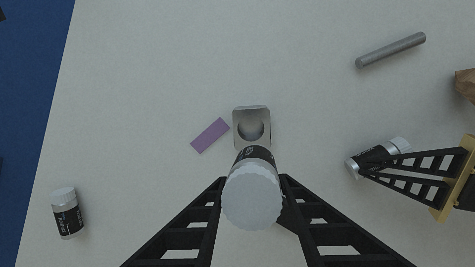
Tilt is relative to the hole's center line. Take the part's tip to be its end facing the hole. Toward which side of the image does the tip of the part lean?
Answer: Right

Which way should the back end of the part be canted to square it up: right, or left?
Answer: It should be canted right.

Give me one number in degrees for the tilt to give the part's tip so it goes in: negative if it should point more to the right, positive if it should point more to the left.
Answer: +3.5°

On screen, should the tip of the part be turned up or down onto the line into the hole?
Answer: up

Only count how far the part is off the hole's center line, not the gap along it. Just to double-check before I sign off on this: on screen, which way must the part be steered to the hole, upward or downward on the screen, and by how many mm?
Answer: Upward, 6 mm

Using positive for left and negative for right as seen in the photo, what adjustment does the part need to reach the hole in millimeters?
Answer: +3 mm

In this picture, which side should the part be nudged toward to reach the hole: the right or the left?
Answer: It should be nudged toward the left.

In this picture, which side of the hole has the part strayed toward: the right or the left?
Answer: It has strayed toward the right.
